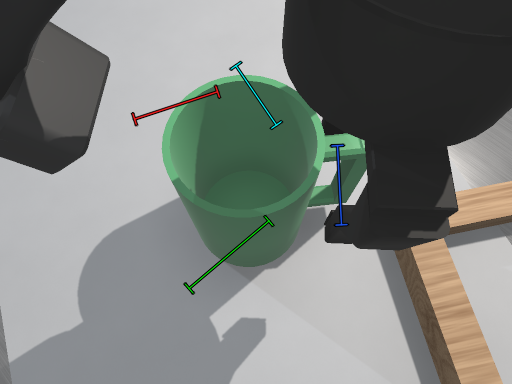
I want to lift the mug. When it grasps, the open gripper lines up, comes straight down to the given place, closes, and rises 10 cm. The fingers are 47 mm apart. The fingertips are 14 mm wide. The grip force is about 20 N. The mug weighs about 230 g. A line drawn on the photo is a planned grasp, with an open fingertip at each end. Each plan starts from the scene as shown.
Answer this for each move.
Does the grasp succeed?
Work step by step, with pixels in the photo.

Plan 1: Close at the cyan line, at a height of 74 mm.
Open fingertips: (235, 65) and (276, 125)
Way in: a finger hits the mug at (289, 87).
Answer: No

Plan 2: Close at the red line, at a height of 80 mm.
Open fingertips: (134, 119) and (217, 91)
Way in: clear.
Between the pads: nothing. They close 4 mm to the side of it.
Answer: No

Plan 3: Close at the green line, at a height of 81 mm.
Open fingertips: (189, 288) and (268, 220)
Way in: a finger hits the mug at (270, 204).
Answer: No
